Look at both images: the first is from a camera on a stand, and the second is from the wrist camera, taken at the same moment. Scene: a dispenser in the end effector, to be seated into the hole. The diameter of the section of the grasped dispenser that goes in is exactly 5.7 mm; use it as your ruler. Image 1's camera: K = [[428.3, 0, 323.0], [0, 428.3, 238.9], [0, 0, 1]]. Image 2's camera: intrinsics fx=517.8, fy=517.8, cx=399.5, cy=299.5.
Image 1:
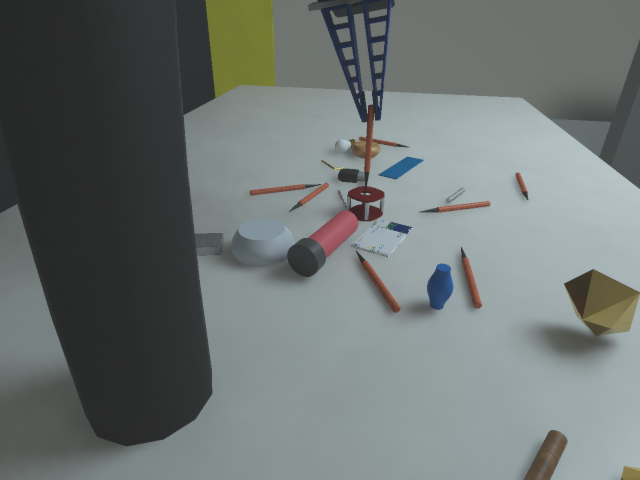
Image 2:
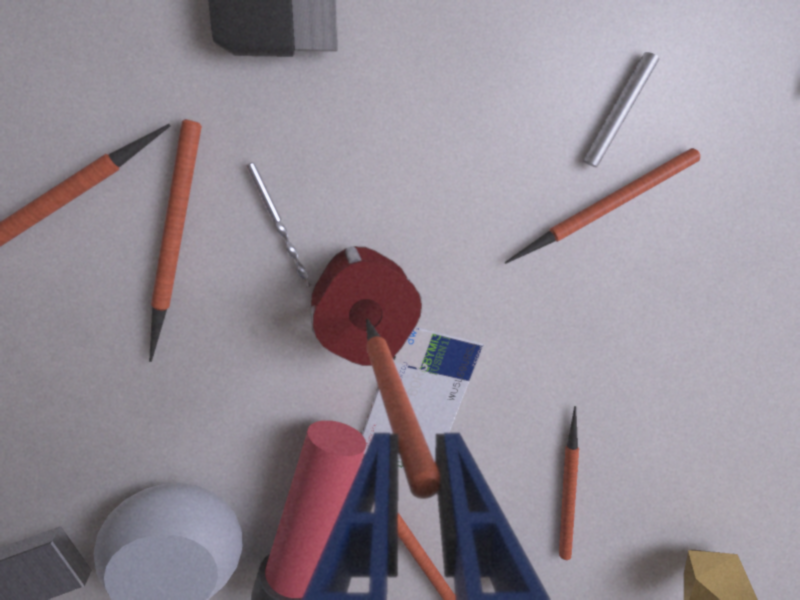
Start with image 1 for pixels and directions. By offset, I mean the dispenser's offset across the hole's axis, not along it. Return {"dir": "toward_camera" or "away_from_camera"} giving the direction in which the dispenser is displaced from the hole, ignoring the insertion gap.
{"dir": "toward_camera"}
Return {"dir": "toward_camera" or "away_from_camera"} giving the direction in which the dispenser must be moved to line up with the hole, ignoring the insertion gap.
{"dir": "away_from_camera"}
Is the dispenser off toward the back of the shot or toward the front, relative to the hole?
Toward the front
